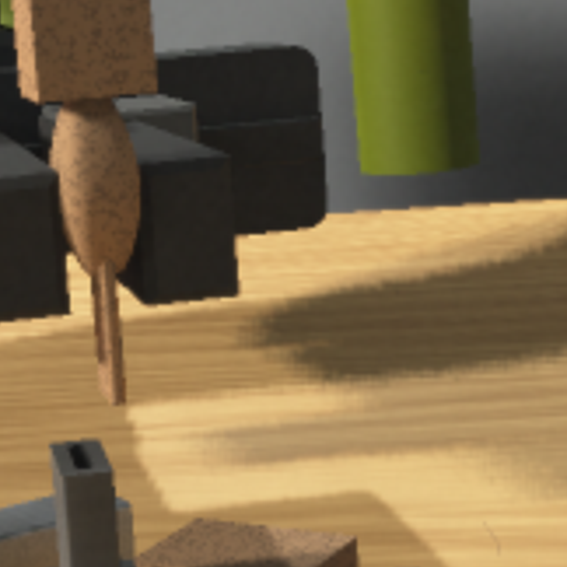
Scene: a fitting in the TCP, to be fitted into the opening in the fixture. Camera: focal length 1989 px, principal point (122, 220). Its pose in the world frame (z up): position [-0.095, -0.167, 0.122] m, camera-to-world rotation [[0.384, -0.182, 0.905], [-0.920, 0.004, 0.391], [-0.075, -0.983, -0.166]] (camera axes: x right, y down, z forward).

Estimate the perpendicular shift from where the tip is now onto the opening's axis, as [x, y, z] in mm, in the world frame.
[8.0, 9.7, 0.0]
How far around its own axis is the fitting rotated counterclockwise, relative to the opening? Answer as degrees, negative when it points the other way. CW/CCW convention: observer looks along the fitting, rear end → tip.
2
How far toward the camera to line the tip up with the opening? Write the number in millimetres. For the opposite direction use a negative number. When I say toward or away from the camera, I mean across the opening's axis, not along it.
-11.3
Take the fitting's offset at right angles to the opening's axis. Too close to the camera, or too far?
Too close.
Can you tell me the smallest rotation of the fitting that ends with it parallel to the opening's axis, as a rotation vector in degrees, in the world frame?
[1, -2, 0]
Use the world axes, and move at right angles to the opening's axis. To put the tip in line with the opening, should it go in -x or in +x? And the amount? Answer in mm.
+x, 8.0 mm
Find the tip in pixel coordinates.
(113, 396)
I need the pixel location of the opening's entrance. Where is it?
(80, 456)
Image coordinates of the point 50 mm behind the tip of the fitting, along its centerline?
(82, 45)
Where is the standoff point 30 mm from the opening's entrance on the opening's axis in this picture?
(64, 259)
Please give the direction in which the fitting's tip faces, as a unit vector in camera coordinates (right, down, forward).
[0.08, 0.99, 0.12]
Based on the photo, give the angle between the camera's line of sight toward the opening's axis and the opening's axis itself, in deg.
74°
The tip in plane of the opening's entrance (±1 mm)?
no
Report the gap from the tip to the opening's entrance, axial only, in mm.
11.7 mm
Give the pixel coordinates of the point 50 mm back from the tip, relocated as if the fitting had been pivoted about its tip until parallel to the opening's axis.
(85, 45)
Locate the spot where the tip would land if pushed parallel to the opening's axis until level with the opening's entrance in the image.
(119, 475)
